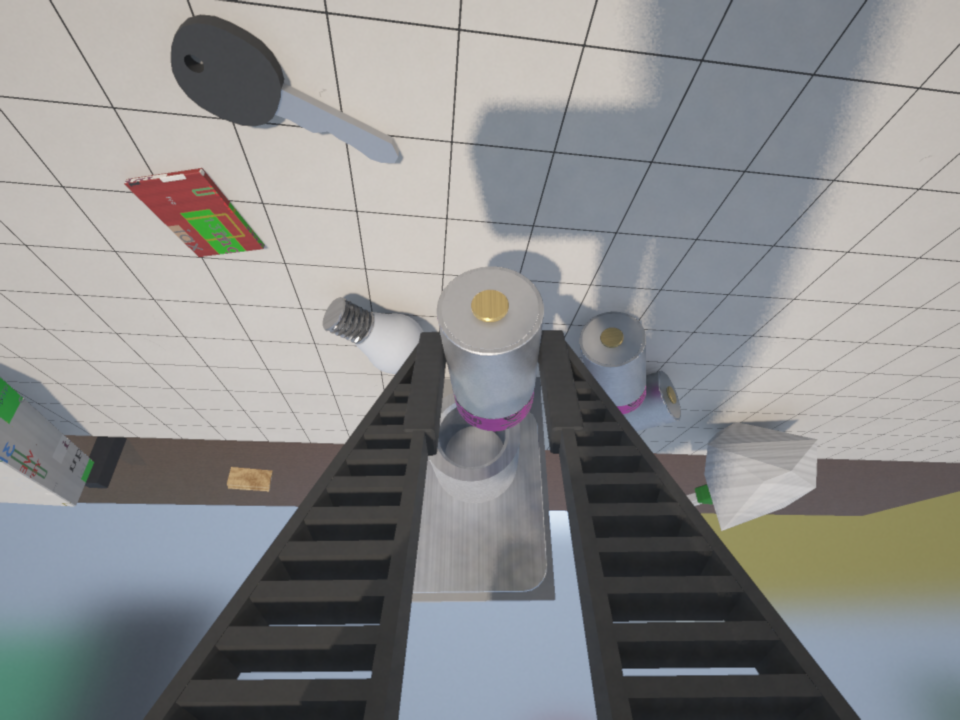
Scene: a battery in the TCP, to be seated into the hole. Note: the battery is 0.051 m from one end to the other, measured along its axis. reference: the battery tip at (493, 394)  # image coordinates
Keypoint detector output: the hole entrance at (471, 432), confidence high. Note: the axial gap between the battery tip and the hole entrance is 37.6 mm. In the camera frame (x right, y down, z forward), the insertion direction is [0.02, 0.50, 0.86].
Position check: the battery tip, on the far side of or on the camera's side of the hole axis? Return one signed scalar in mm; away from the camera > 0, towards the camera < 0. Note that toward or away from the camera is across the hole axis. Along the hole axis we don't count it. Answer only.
-1
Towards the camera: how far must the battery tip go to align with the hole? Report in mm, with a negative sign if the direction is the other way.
-1
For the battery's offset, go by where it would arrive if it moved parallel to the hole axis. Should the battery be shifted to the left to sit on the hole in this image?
Yes
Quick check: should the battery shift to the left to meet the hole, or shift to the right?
It should shift to the left.
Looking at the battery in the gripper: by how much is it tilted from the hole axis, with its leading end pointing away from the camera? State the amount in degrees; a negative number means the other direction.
0
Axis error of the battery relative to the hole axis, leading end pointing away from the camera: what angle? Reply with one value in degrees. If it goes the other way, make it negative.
0
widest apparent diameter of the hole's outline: 68 px
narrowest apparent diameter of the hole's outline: 64 px
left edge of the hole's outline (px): (438, 435)
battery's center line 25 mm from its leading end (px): (492, 357)
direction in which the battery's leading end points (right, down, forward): [0.03, 0.50, 0.86]
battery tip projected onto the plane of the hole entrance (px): (494, 434)
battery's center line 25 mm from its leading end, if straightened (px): (493, 357)
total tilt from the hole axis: 0°
